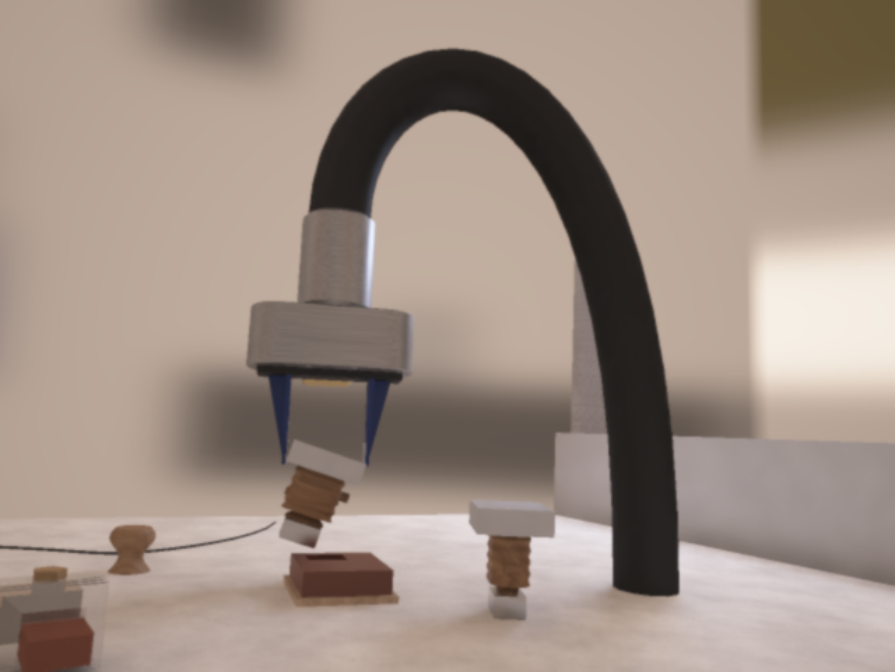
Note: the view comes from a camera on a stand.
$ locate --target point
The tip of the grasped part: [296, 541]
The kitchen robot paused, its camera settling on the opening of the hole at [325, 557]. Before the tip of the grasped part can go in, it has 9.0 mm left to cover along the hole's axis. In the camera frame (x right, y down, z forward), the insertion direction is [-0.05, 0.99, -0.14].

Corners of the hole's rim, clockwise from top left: [304, 554], [342, 554], [347, 559], [308, 560]
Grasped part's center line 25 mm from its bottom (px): [308, 508]
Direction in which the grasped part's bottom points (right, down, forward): [-0.32, 0.92, -0.21]
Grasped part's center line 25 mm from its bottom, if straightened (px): [298, 507]
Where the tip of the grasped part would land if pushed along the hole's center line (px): [295, 553]
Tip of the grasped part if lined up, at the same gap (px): [326, 544]
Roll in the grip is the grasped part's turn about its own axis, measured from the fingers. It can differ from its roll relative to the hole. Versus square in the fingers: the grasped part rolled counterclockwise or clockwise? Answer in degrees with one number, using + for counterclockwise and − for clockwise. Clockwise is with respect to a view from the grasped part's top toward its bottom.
0
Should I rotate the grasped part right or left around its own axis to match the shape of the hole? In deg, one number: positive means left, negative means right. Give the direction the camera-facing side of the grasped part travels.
-8
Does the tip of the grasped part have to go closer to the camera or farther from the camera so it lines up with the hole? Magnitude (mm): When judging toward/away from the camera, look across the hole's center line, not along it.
Can't tell exactly from this view: somewhere between 31.0 mm closer and 8.0 mm closer. A closer look or another angle would help.
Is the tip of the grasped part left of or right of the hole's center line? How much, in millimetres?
22.5 mm left
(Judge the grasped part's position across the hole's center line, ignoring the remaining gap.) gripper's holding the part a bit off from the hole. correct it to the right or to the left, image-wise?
to the right
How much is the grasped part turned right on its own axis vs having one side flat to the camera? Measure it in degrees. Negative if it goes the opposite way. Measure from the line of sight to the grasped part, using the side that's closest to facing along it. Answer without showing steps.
3
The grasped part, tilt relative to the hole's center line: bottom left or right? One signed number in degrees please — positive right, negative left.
-16
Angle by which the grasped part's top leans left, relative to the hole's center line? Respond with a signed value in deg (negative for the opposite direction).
-16
